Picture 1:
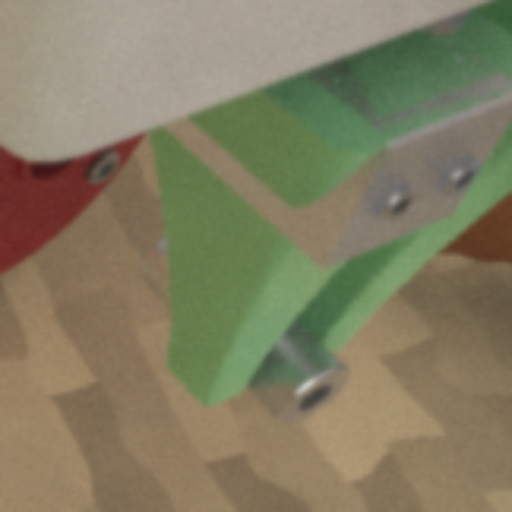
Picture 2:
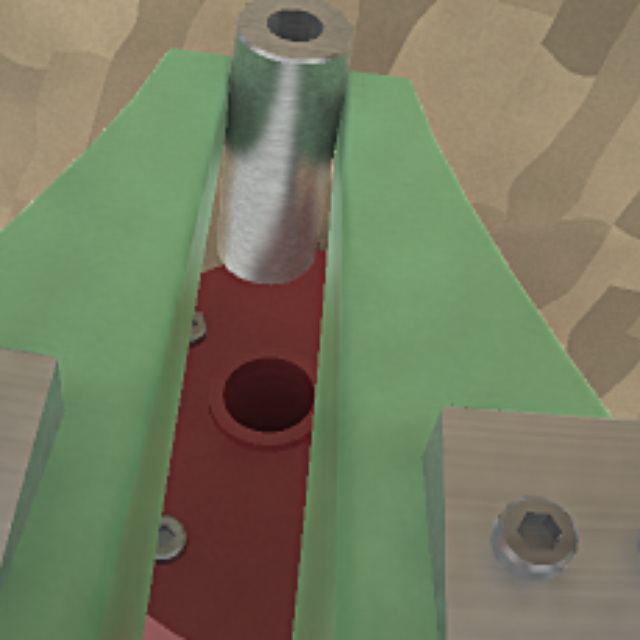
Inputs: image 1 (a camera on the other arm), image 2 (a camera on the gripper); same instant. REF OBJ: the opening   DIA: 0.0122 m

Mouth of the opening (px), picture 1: (60, 149)
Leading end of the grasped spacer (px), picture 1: (170, 256)
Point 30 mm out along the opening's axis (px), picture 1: (197, 261)
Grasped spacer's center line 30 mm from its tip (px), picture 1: (311, 393)
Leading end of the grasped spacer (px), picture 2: (266, 246)
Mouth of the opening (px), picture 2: (268, 394)
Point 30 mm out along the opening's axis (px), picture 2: (266, 238)
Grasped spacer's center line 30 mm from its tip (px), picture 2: (294, 31)
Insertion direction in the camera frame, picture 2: [0.00, 0.75, 0.66]
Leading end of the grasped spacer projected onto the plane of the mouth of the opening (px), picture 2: (268, 375)
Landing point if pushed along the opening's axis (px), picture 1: (58, 162)

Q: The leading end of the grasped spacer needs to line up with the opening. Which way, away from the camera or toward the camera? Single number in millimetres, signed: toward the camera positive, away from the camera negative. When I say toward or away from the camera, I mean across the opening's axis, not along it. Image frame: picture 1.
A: 2

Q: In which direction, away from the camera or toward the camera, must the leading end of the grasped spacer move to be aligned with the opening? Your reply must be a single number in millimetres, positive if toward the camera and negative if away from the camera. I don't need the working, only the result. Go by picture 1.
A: 2

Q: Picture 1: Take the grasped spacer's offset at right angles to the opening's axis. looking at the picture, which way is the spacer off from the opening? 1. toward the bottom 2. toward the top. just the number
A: 1

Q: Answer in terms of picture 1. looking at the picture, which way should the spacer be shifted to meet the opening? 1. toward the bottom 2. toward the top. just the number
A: 2

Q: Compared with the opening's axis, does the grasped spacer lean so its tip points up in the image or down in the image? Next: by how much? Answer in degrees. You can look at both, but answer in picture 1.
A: Up, 4.1°

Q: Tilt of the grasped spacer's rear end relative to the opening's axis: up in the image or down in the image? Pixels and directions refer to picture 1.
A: Down

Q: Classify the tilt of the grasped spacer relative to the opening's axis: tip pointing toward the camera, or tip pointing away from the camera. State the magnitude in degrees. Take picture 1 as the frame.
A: Away, 4.0°

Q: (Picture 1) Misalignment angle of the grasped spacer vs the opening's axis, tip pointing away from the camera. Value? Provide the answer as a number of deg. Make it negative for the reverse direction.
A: 4.0

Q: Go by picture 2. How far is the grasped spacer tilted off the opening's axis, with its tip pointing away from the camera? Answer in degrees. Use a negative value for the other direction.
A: 0.7

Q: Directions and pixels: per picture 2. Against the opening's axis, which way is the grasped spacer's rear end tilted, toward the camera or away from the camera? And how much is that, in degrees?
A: Toward, 0.7°
